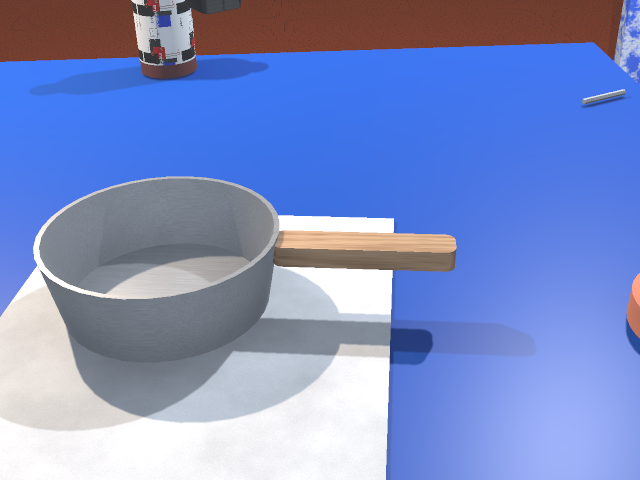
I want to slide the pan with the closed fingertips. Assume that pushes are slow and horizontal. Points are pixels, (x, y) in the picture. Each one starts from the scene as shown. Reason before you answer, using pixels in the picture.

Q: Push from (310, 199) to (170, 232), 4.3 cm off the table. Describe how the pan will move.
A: Center of mass: (175, 275)
Looking along the push, its line passes 1.4 cm right of the center of mass.
Pushing on the right turns it counterclockwise.
Answer: It slides, and turns counterclockwise by about 15° (seen from above).

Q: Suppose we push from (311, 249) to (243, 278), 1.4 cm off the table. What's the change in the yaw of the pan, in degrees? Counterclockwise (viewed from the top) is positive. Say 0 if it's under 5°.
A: Center of mass: (175, 275)
Looking along the push, its line passes 2.6 cm left of the center of mass.
Pushing on the left turns it clockwise.
Answer: -9

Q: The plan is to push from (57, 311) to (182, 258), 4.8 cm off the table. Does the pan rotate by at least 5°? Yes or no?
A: Center of mass: (175, 275)
Looking along the push, its line passes 2.7 cm right of the center of mass.
Pushing on the right turns it counterclockwise.
Answer: Yes
